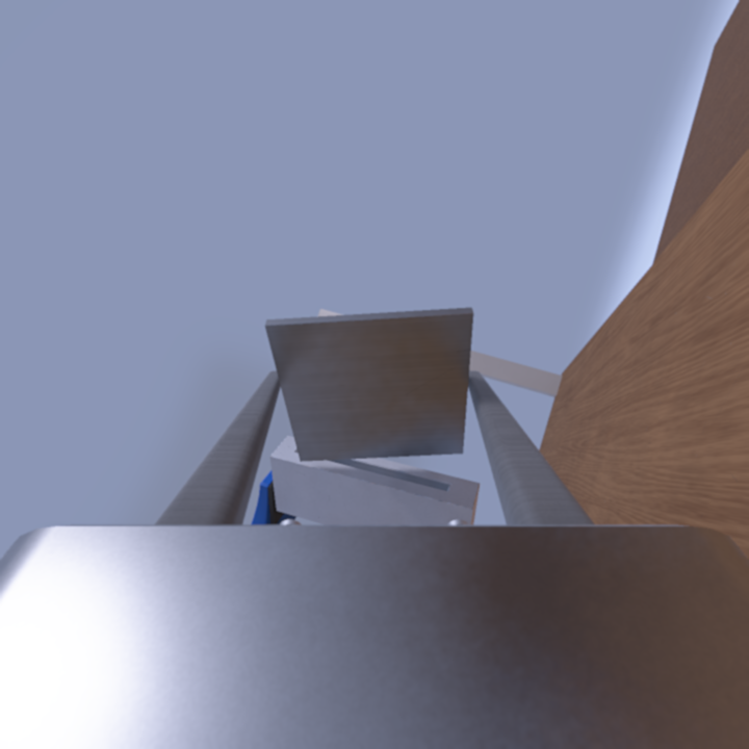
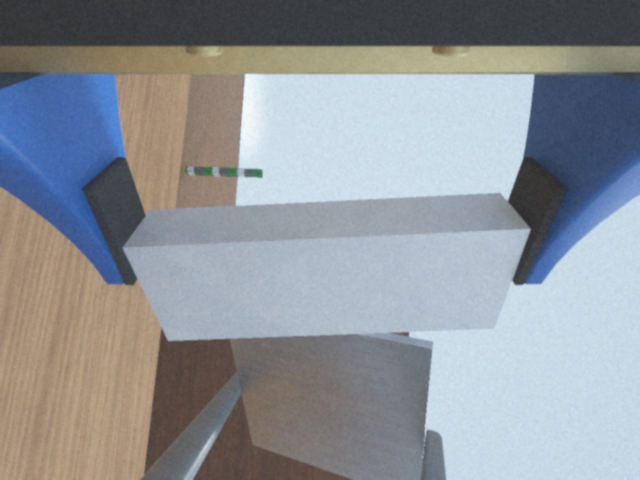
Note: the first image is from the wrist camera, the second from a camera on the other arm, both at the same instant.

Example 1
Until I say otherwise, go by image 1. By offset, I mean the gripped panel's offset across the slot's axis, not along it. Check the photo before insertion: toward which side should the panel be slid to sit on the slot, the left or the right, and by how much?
The left, 5 mm
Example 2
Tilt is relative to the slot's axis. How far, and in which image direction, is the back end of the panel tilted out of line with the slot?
4° to the left
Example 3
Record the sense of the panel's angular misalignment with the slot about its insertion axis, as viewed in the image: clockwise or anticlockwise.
anticlockwise
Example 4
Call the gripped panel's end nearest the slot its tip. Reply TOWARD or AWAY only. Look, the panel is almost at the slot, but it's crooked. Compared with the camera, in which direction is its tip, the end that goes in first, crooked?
AWAY
